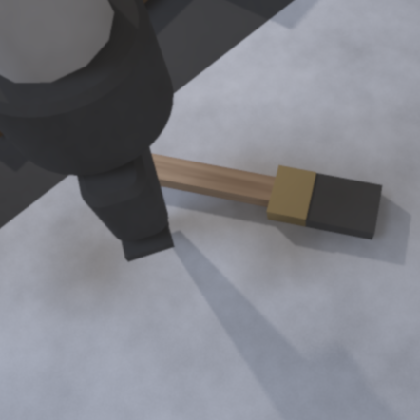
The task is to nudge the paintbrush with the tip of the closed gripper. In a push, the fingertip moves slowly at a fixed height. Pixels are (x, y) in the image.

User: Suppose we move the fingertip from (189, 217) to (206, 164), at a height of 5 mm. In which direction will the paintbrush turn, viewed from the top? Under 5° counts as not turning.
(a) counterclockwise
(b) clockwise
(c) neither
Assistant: b
